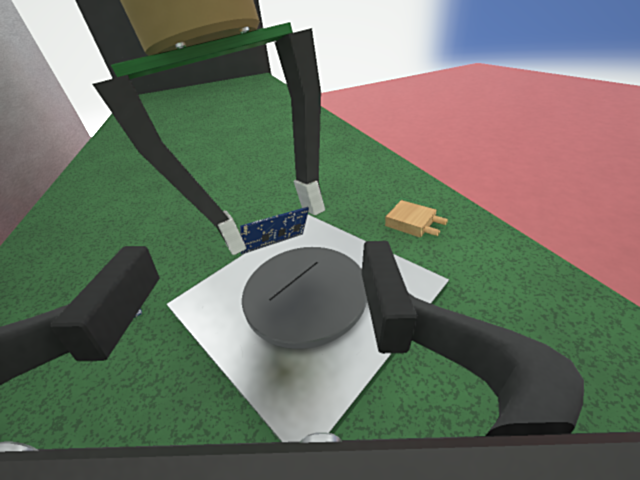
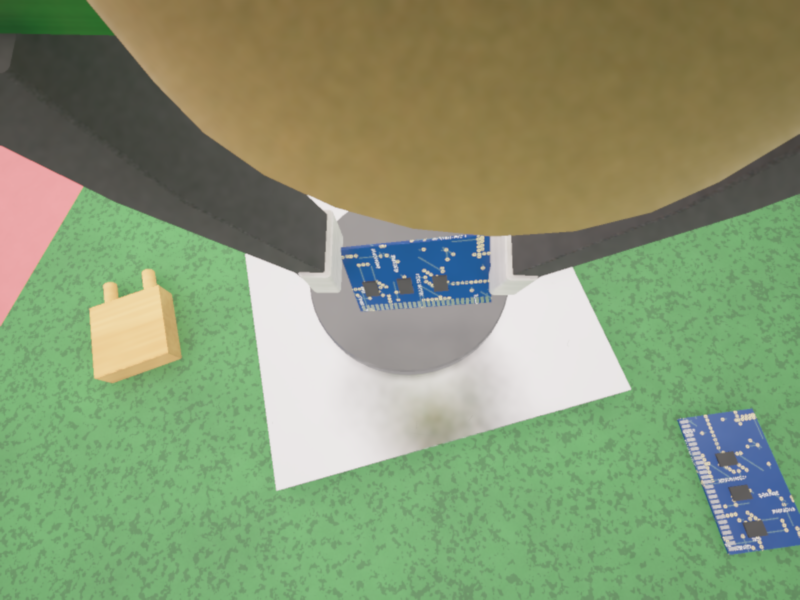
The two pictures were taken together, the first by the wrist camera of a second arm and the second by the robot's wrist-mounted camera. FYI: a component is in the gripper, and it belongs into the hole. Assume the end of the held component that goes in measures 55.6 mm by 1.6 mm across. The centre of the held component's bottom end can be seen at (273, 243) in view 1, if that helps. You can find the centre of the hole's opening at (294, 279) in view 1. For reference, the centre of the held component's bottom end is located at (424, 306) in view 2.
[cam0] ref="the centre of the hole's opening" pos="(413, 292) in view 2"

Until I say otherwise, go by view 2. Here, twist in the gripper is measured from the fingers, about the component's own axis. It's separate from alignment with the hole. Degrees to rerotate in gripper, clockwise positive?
-3°
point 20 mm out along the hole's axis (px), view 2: (412, 275)
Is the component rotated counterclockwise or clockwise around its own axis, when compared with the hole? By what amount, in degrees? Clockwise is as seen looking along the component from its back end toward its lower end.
16 degrees clockwise
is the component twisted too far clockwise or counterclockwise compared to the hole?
clockwise
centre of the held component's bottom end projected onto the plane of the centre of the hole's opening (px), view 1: (279, 269)
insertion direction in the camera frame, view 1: [0.10, 0.78, 0.62]
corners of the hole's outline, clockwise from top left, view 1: (268, 299), (316, 261), (318, 262), (270, 300)
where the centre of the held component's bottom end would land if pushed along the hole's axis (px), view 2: (424, 328)
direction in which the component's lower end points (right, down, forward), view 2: [0.17, 0.68, 0.71]
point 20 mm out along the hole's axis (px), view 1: (291, 262)
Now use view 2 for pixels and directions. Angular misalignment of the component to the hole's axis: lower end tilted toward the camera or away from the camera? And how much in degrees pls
21 degrees toward
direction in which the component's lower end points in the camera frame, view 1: [-0.20, 0.59, 0.78]
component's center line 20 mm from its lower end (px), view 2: (417, 271)
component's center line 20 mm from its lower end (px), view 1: (275, 228)
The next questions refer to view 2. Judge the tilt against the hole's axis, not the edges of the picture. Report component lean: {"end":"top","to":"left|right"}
{"end":"top","to":"left"}
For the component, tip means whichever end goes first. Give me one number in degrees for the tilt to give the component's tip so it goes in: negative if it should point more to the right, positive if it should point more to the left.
+6°
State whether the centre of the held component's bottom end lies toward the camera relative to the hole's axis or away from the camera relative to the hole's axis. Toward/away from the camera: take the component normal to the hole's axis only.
toward
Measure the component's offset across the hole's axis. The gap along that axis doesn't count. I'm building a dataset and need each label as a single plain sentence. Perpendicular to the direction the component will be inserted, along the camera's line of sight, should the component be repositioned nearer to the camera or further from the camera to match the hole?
It should be repositioned further from the camera.
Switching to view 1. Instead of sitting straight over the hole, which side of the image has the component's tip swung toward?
Left
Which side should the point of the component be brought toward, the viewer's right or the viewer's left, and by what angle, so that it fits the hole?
The viewer's right, 13°
